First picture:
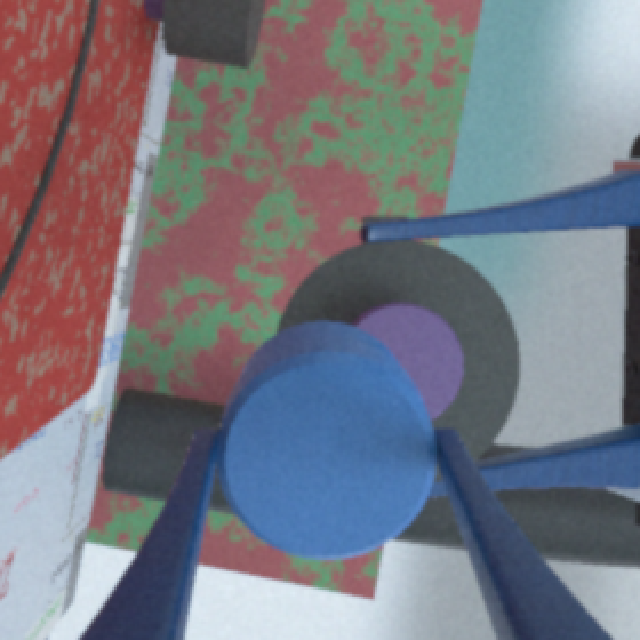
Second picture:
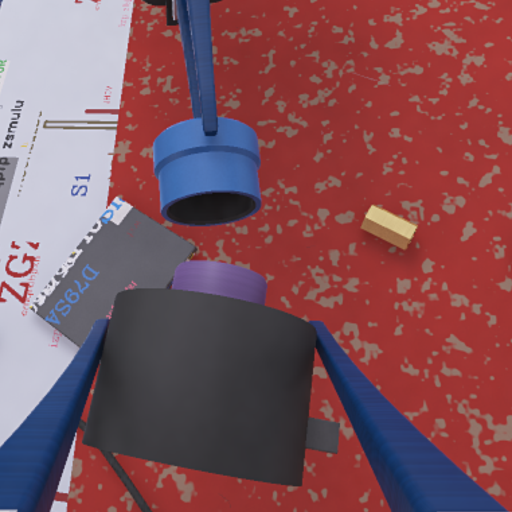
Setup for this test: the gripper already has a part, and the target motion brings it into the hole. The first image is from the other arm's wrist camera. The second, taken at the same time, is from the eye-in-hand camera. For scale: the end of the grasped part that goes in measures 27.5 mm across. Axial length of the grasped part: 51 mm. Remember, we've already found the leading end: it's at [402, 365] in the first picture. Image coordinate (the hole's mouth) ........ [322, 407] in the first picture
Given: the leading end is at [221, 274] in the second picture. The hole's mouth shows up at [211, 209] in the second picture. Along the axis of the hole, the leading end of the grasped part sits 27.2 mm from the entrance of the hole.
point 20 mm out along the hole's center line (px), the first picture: [319, 374]
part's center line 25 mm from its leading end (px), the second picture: [207, 361]
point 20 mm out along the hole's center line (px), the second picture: [216, 267]
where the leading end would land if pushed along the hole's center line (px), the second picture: [213, 189]
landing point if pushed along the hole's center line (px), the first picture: [417, 407]

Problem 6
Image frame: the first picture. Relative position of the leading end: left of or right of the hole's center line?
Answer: right

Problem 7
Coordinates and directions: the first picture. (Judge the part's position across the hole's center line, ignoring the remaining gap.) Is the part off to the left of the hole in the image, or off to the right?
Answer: It's off to the right.

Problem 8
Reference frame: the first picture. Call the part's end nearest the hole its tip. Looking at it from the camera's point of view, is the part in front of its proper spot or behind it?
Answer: behind

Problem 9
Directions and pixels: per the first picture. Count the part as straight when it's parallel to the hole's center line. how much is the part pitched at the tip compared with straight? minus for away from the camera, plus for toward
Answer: +14°

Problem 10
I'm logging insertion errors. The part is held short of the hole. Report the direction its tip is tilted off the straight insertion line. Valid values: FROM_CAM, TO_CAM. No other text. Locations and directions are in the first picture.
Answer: TO_CAM

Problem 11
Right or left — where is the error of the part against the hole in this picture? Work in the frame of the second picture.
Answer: Right
